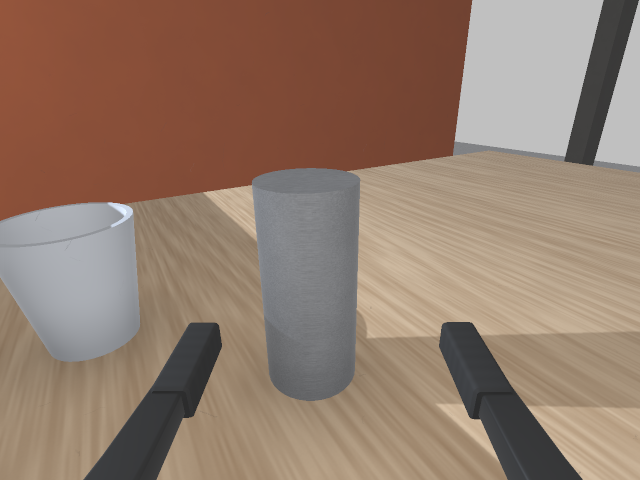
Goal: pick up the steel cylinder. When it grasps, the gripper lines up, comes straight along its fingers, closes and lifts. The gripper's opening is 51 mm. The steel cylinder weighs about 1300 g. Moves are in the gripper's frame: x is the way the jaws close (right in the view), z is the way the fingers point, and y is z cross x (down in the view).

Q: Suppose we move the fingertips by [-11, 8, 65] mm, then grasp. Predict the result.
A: It slips out as the fingers close.

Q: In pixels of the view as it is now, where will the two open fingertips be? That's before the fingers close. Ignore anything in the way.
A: [240, 250] and [364, 250]
